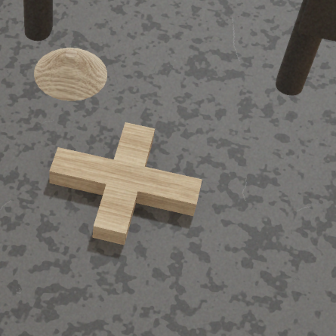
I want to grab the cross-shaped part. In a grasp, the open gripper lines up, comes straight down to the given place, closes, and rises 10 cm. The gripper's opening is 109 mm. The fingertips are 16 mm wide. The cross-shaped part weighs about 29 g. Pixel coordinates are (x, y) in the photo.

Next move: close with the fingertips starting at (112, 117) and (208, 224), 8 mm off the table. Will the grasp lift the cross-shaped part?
Yes
